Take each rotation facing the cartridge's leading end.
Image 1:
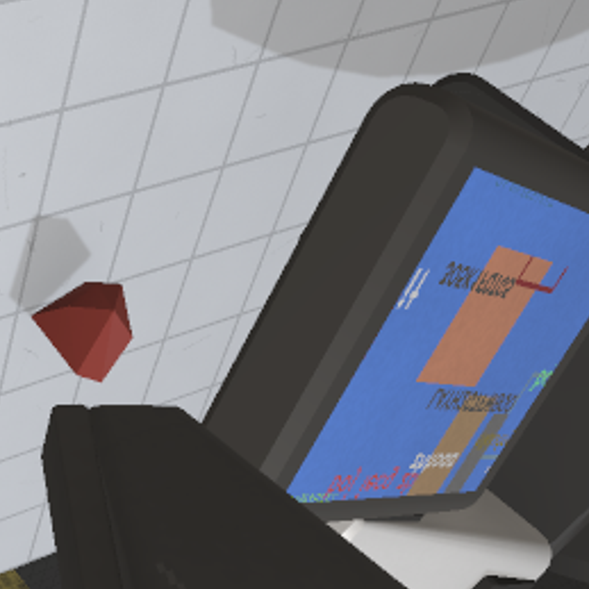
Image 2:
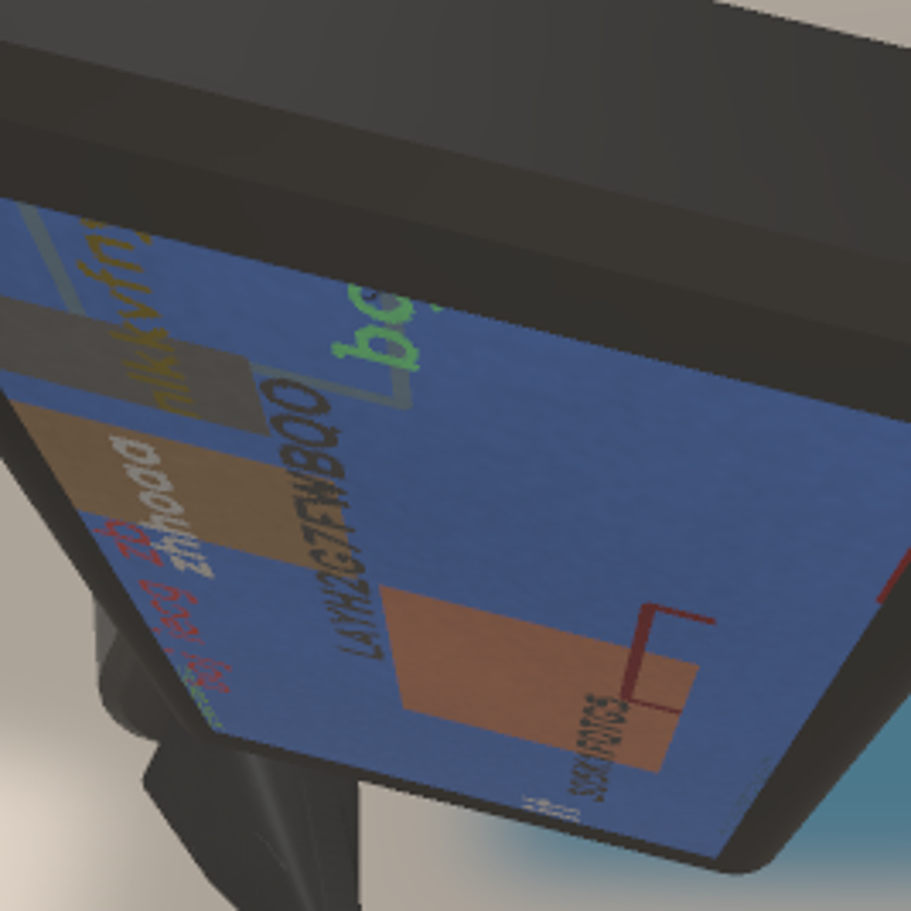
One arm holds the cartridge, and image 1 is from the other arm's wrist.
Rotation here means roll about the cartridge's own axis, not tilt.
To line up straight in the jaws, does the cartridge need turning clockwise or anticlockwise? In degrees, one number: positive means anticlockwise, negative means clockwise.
-10
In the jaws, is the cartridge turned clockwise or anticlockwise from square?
Anticlockwise
